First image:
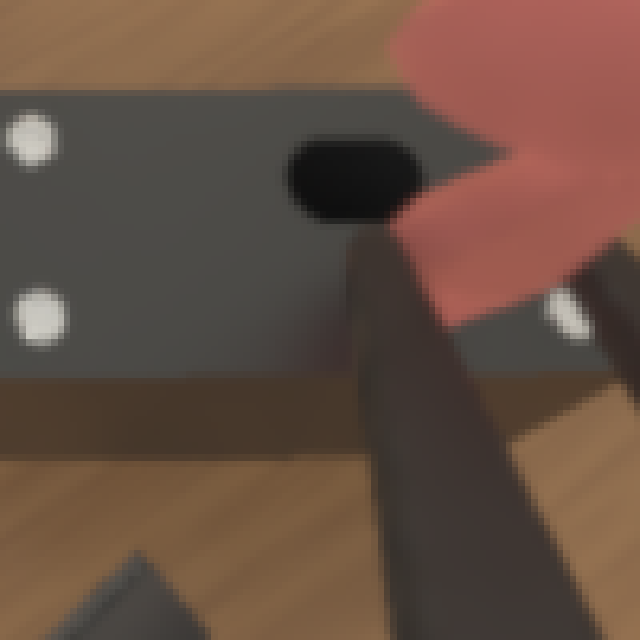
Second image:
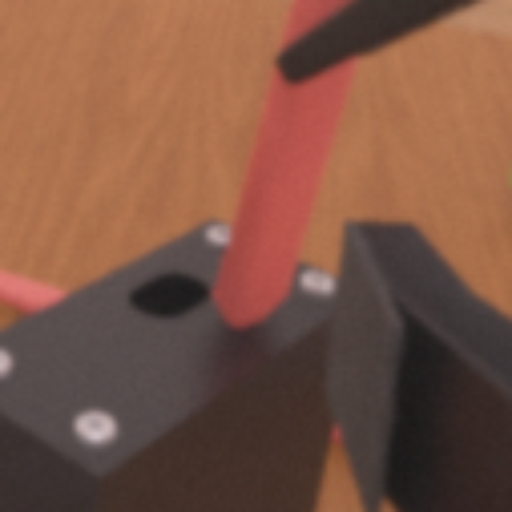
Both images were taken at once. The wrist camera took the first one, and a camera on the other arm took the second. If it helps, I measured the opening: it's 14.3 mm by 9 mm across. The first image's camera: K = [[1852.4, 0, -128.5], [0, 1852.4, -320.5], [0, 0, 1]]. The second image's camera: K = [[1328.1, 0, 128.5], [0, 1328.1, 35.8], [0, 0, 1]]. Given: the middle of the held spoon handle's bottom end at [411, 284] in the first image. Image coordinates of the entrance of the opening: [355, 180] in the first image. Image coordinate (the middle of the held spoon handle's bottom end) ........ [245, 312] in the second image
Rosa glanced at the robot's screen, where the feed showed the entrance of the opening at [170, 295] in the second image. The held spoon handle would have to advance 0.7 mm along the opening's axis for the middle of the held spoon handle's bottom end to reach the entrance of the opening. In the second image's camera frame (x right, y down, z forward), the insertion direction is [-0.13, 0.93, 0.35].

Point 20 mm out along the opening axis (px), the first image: [400, 120]
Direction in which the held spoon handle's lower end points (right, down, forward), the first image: [0.15, 0.37, 0.92]
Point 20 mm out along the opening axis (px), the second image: [190, 172]
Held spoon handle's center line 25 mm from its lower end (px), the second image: [284, 176]
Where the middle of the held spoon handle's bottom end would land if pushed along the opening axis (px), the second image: [244, 317]
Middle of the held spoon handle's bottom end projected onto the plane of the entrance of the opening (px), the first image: [409, 286]
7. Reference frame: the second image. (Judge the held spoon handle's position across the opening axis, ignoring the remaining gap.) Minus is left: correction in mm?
-11 mm
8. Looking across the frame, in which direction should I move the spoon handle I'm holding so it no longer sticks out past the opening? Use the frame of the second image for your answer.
To the left.
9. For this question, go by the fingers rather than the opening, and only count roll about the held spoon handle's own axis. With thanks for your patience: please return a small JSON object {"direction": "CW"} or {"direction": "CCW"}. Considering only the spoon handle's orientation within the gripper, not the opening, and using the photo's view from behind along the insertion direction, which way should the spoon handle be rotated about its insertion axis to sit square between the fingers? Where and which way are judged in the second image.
{"direction": "CCW"}
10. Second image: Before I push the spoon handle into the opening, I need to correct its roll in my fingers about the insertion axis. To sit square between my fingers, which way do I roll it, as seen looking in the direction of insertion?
Counterclockwise
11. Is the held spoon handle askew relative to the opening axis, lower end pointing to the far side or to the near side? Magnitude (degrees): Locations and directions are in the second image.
Far side, 11.2°
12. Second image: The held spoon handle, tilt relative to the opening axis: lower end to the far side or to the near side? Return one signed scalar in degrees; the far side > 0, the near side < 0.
+11.2
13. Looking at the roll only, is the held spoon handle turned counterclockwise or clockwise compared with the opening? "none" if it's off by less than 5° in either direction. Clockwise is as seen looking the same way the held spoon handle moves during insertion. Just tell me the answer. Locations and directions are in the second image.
Clockwise
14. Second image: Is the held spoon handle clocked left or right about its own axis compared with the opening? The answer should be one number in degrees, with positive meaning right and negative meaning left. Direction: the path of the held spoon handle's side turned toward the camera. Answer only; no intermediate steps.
-11.2
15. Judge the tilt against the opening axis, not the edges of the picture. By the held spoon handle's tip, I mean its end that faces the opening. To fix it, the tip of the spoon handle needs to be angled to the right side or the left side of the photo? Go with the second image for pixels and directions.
It needs to be angled to the right side.
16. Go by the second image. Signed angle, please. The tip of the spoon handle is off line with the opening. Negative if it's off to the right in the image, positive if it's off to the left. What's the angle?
3.6°
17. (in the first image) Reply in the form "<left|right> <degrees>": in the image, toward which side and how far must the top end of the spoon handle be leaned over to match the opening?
right 7.8
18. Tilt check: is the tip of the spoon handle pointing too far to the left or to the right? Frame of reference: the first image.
right
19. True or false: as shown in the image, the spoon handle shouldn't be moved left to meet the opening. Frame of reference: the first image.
False
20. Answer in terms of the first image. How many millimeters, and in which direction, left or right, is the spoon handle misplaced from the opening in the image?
4 mm, right
